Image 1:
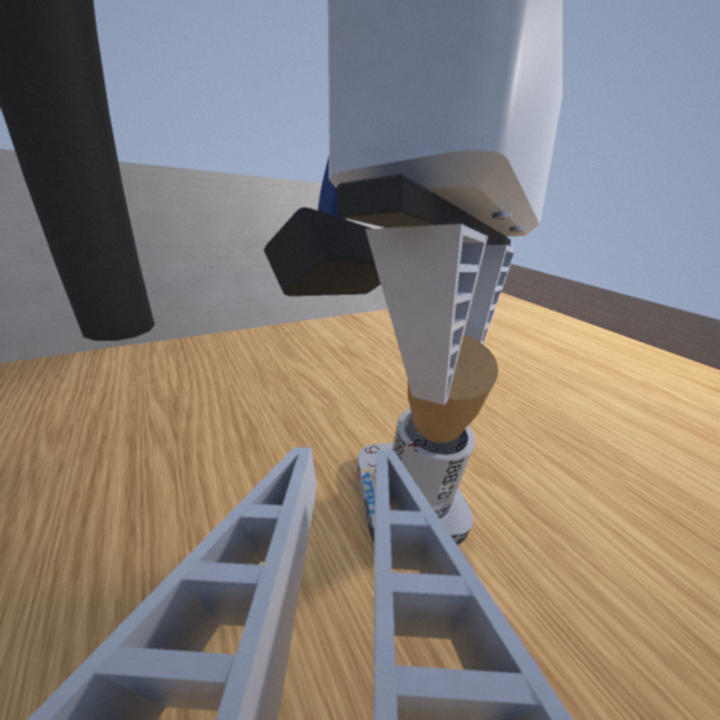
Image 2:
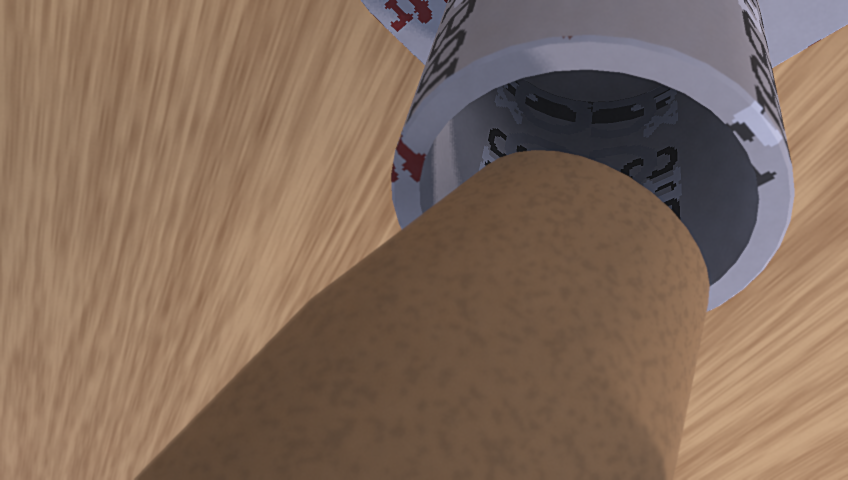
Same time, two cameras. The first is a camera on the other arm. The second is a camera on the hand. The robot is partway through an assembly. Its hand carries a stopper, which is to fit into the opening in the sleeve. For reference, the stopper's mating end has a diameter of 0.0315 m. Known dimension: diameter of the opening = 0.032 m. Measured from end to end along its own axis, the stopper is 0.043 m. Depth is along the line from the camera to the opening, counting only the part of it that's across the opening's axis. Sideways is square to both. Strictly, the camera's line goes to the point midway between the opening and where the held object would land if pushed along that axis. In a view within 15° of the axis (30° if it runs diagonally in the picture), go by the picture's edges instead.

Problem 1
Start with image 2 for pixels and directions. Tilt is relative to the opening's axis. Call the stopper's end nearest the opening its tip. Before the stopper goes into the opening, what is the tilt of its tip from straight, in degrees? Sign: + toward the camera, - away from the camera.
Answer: +2°
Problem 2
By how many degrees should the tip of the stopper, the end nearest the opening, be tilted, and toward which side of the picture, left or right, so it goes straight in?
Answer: 21° to the left
